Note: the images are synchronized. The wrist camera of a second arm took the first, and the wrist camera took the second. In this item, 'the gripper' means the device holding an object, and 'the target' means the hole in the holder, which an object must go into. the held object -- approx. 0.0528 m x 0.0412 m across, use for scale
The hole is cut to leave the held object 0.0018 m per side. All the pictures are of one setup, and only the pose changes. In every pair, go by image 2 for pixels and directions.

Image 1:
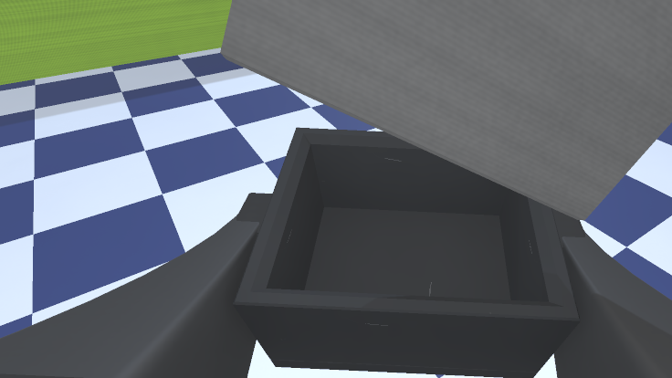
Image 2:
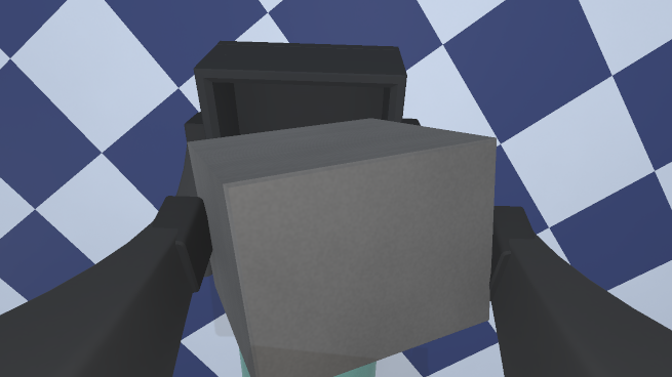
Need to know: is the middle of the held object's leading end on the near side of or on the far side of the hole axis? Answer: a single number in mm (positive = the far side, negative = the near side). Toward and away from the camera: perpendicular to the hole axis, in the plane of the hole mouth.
1.6

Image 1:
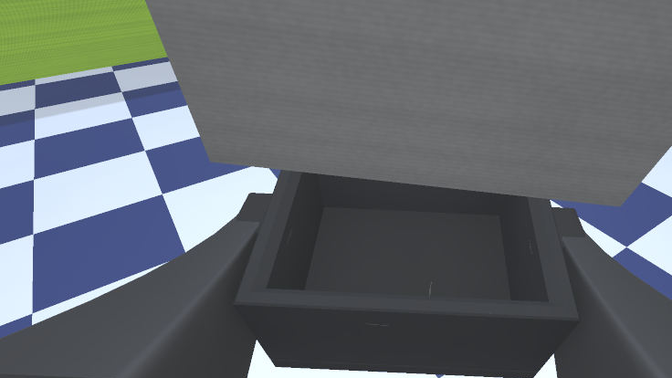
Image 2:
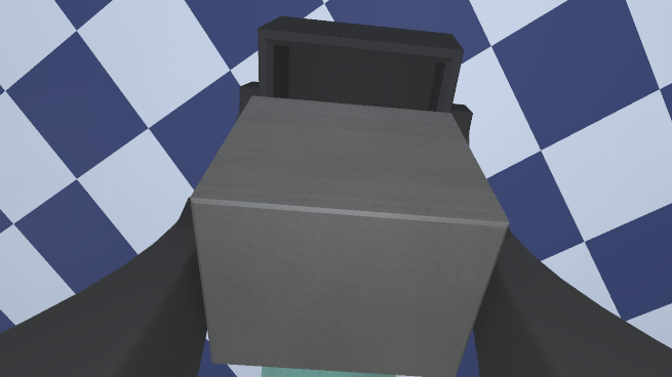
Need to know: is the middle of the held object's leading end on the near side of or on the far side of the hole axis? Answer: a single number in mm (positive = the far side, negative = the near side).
4.3

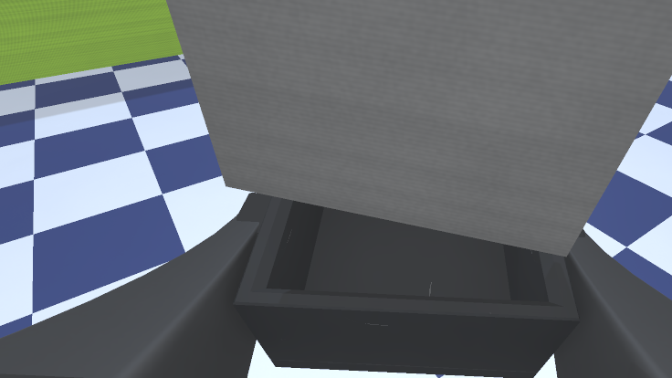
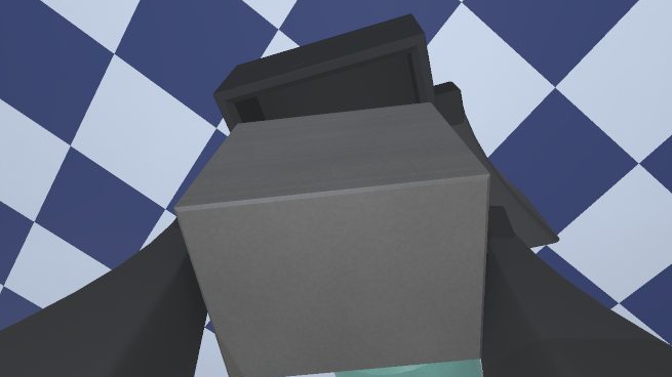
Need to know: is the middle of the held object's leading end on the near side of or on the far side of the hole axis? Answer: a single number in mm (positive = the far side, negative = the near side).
2.6

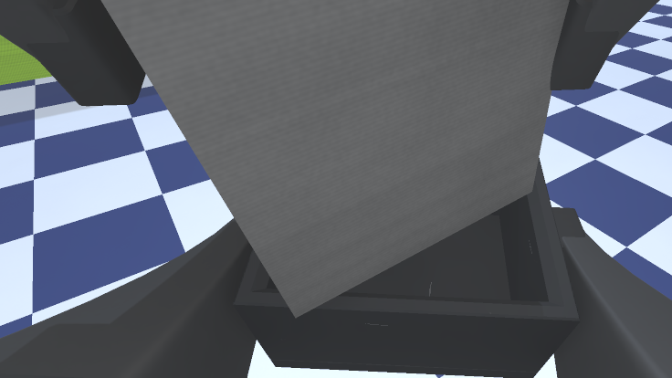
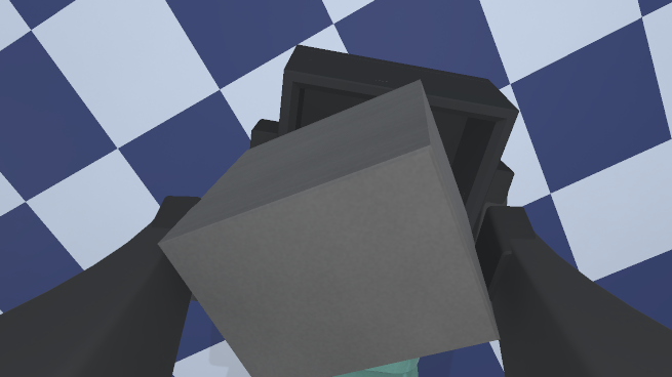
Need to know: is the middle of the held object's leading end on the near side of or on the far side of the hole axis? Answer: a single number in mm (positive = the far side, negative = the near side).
-2.1
